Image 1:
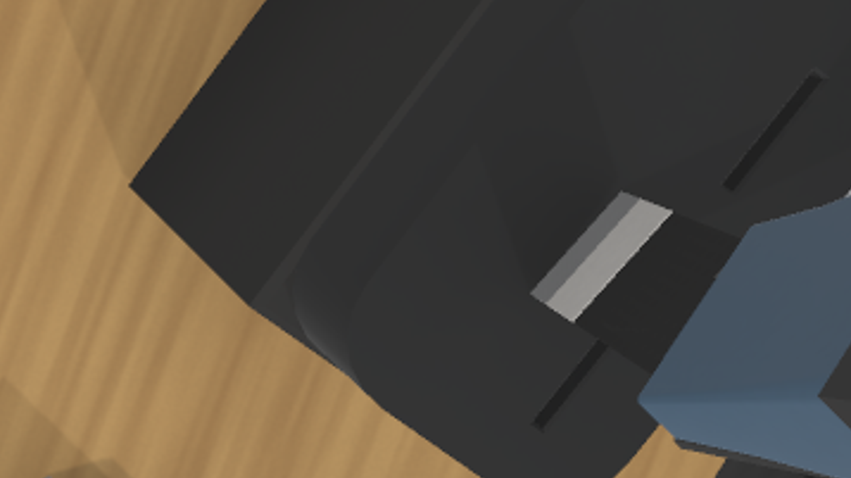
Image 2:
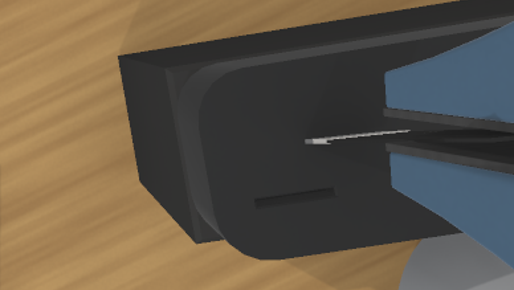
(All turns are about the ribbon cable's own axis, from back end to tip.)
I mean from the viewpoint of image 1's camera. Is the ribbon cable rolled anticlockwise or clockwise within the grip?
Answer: Anticlockwise

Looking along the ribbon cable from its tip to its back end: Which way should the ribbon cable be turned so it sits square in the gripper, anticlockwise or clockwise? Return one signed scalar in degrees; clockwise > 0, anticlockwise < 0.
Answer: -4.8

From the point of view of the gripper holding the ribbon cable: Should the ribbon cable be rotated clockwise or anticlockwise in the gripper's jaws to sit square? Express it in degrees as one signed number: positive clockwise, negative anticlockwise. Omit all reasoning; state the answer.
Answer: 4.8
